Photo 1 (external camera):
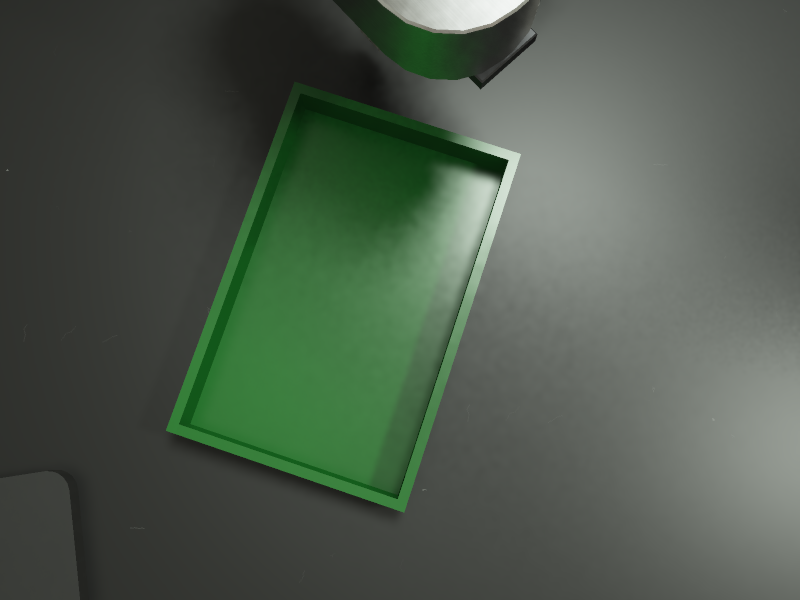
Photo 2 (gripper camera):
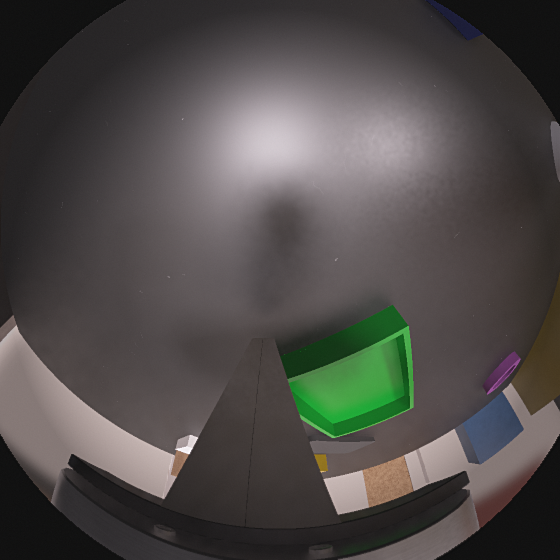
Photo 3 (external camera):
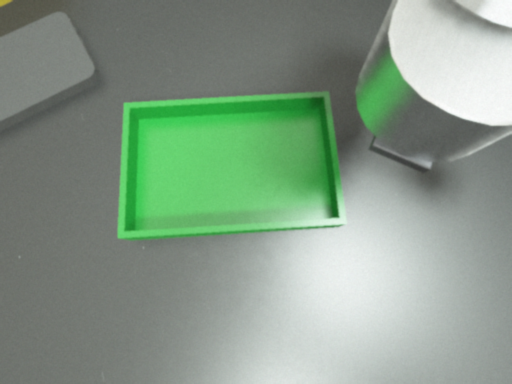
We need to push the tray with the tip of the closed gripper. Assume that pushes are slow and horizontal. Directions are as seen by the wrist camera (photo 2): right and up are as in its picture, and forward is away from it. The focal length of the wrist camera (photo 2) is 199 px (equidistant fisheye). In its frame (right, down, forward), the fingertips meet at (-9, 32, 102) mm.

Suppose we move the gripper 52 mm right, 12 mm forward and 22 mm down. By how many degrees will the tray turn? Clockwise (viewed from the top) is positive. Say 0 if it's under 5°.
9

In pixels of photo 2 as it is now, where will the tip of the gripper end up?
(348, 364)

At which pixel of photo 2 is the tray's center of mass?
(355, 392)

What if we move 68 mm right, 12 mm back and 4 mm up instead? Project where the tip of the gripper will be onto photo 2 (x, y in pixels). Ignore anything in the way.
(393, 334)

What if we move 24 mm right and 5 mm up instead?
(308, 330)
